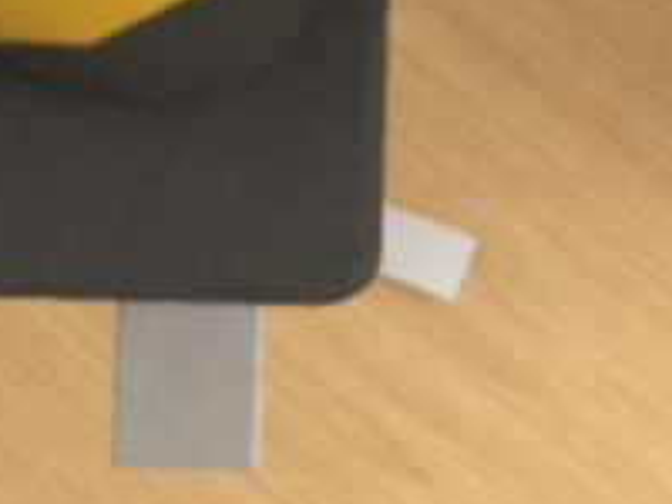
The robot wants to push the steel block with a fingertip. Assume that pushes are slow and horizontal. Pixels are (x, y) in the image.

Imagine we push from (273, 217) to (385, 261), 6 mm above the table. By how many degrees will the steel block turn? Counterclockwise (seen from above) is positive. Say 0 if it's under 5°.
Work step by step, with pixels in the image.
In the image, it goes mostly right.
The center of mass is at (410, 249).
The push's line passes below the center of mass.
Pushing right, below the center of mass, turns it counterclockwise.
Answer: 24
